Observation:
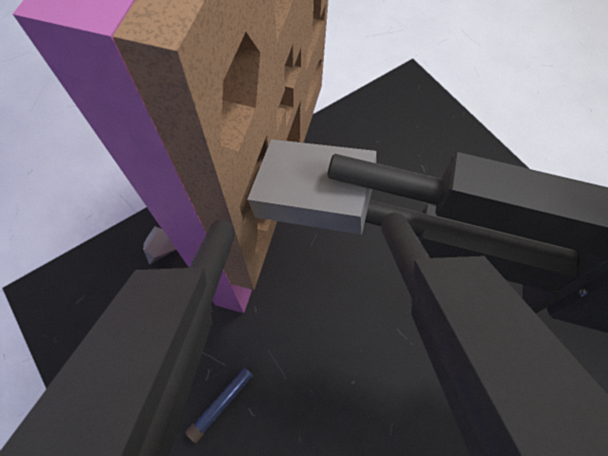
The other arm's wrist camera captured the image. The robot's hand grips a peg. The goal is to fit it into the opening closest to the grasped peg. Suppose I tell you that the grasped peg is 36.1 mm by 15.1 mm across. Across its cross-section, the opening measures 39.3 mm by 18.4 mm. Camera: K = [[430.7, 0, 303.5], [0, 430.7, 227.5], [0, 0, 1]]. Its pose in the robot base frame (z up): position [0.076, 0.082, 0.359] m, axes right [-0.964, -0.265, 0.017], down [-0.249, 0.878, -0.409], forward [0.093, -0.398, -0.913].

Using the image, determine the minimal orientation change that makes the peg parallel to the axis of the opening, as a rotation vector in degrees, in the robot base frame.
[0, -11, -1]
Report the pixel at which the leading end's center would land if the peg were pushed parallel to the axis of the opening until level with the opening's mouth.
x=256, y=176
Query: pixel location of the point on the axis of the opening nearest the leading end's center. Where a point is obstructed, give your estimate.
x=262, y=181
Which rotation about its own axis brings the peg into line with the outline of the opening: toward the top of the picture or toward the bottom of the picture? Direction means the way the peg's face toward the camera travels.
down
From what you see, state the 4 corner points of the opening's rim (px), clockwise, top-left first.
x=266, y=136, x=268, y=157, x=244, y=223, x=240, y=205
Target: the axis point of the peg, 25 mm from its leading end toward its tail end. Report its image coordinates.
x=312, y=184
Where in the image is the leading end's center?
x=263, y=178
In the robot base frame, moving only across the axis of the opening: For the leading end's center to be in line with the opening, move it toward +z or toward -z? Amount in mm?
1 mm -z
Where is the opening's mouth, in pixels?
x=255, y=179
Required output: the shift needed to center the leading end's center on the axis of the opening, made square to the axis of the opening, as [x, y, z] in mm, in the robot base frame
[0.0, 1.6, -0.6]
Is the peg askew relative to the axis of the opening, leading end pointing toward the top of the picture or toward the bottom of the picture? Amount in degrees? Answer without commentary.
6 deg down
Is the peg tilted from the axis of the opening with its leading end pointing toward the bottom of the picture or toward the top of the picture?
down
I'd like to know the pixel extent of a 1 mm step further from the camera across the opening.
0.5
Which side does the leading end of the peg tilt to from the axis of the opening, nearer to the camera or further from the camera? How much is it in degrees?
9 deg further
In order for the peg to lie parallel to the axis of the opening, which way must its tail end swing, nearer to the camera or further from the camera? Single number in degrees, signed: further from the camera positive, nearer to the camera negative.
9
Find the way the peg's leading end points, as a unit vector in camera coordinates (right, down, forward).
[-0.95, -0.16, 0.25]
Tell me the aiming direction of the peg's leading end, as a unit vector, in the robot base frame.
[0.98, 0.02, -0.18]
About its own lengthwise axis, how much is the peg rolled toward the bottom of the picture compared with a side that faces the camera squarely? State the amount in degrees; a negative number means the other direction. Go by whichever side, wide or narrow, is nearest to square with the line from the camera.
-35
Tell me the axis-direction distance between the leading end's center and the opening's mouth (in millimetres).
3
